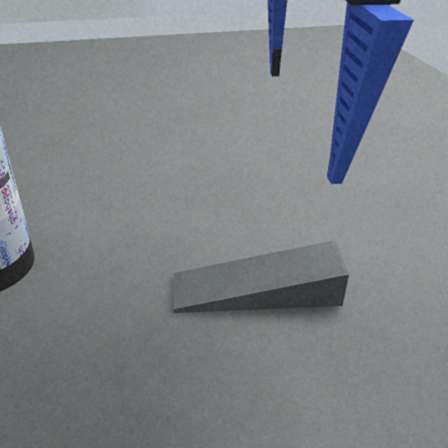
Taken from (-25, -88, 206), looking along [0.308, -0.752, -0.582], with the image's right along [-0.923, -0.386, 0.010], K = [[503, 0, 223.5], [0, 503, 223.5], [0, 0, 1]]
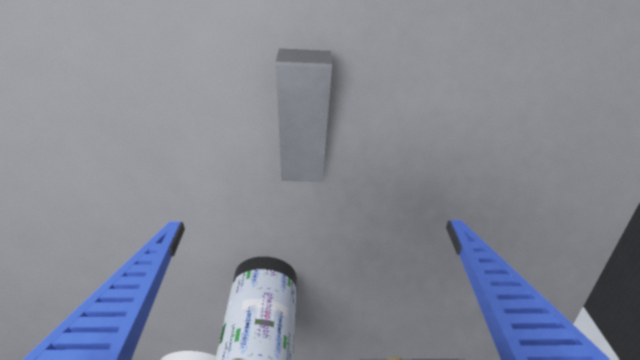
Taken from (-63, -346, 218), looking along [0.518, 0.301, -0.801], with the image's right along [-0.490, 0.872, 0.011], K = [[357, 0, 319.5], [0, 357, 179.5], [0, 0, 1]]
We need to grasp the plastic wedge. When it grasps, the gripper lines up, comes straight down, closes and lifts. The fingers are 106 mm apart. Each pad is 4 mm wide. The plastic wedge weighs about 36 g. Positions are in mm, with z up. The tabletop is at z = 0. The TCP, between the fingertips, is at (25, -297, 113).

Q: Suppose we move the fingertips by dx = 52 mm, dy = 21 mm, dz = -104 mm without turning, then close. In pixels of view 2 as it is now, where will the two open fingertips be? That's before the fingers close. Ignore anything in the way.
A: (234, 180) and (379, 180)

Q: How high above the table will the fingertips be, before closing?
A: 9 mm

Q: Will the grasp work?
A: No.

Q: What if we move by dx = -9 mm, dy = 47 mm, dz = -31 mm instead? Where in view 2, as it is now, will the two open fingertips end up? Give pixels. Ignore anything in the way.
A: (300, 203) and (511, 202)

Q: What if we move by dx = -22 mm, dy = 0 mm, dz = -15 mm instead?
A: (211, 163) and (472, 162)

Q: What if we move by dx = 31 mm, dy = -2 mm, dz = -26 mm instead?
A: (178, 226) and (388, 225)
